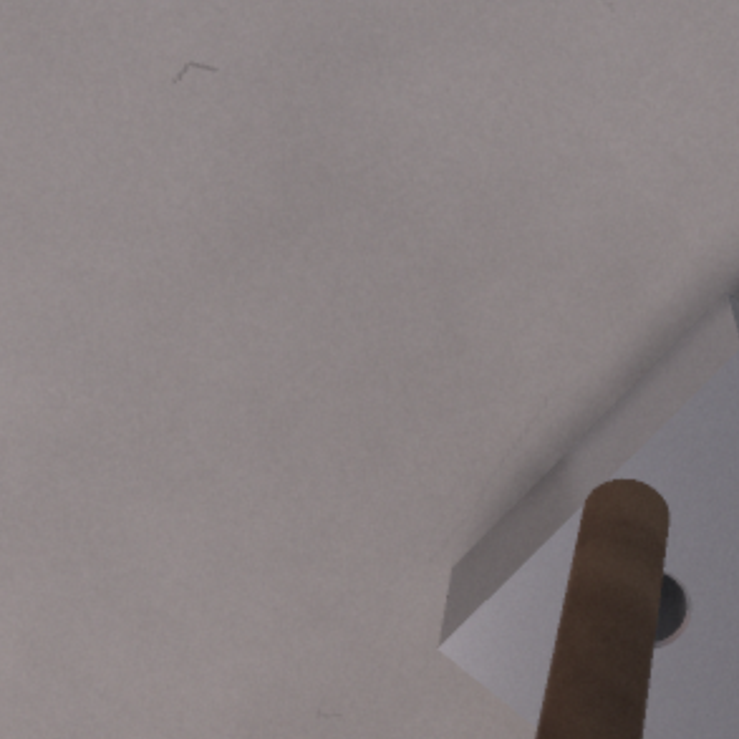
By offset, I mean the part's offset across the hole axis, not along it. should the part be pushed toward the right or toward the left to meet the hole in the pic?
toward the right
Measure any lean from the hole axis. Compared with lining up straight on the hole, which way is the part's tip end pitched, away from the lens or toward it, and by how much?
Toward the lens, 9°
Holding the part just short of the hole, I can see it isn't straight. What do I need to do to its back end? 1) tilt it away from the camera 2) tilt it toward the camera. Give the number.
2
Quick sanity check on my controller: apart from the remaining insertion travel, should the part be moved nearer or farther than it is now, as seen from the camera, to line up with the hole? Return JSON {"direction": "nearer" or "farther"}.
{"direction": "farther"}
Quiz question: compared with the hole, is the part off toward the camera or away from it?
Toward it
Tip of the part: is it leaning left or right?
Right.
